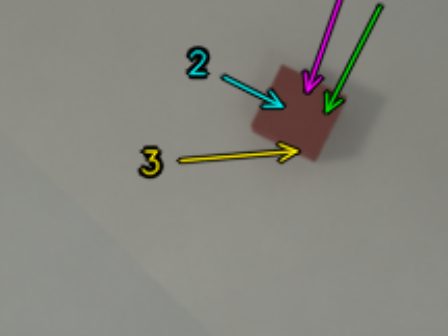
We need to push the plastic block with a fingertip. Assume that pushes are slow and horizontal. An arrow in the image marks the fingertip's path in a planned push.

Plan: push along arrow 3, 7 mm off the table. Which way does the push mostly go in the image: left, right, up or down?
right

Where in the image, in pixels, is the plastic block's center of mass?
[298, 114]

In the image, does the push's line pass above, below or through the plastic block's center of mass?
Below it

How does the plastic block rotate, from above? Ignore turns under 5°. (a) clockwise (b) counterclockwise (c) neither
b
